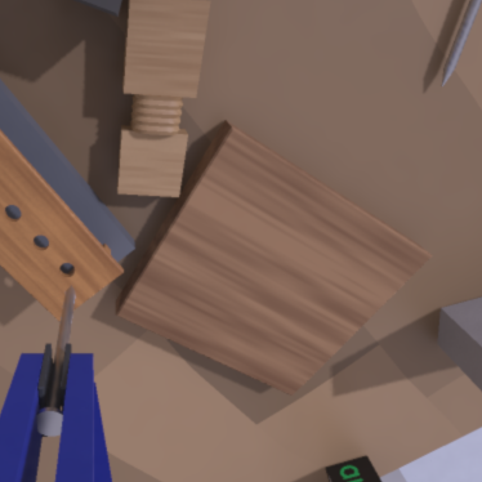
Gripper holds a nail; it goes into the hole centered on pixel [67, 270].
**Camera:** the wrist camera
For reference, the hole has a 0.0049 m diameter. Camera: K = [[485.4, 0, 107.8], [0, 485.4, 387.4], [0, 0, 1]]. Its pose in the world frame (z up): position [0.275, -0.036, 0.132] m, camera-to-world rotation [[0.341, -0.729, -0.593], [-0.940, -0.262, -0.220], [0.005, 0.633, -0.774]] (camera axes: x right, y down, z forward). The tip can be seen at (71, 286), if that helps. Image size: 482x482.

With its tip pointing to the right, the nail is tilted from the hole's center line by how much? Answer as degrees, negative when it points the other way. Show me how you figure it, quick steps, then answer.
Tip at (71, 286)
50 mm back along its center line: (53, 403)
If it were straight, that would be at (57, 407)
The difference has a component of 4.2 px to the left
At about 5.2 px/mm, that's 4.2 / 5.2 = 0.8 mm
Its rear end leans asin(0.8 / 50) = 1° that way, so its tip points to the right
Final answer: +1

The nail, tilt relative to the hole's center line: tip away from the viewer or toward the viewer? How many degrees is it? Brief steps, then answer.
Tip at (71, 286)
50 mm back along its center line: (53, 403)
If it were straight, that would be at (57, 407)
The difference has a component of 3.1 px toward the viewer
At about 3.87 px/mm, that's 3.1 / 3.87 = 0.8 mm
Its rear end leans asin(0.8 / 50) = 1° that way, so its tip points away from the viewer
Final answer: 1° away

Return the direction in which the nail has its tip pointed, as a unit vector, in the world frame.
[-0.01, -0.02, -1.00]

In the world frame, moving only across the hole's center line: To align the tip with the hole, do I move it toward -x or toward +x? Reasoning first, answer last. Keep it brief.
Move to the right ≈ -1.8 mm, along [0.18, -0.98, 0.00]
Move away from the viewer ≈ 4.7 mm, along [-0.98, -0.18, 0.00]
x: -1.8 × 0.18 + 4.7 × -0.98 = -4.9 mm
Final answer: -x

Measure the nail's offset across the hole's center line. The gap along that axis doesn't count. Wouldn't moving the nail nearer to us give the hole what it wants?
No

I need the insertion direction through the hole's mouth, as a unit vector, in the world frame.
[0.00, 0.00, -1.00]

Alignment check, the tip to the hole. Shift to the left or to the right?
Left

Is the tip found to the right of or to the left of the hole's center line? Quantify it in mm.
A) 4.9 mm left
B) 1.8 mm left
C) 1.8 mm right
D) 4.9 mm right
C

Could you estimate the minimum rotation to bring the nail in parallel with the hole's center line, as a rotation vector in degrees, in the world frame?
[1, -1, 0]
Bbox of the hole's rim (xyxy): [59, 262, 75, 277]
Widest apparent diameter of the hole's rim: 16 px
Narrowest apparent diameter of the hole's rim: 14 px
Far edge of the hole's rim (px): (66, 277)
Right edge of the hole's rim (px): (75, 271)
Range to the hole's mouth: 15.5 cm
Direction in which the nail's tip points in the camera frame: [0.01, -0.62, 0.79]
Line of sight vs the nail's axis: 27°
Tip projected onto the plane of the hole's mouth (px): (74, 257)
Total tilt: 1°
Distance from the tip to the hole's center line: 5.0 mm
